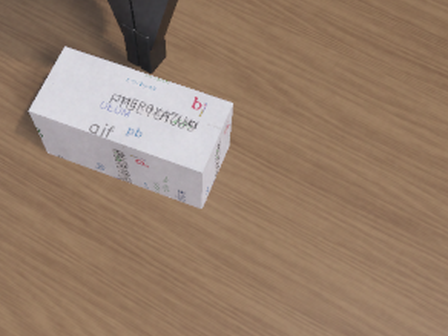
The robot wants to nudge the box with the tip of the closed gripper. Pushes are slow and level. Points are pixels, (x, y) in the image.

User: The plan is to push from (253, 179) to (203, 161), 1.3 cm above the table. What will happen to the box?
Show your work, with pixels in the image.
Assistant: In the image, it goes mostly left.
The center of mass is at (134, 129). Projected to the push's height, it's at (136, 138).
The push's line passes through the center of mass.
Pushing left, through the center of mass, slides it with almost no turn.
Answer: It slides along with almost no turn.
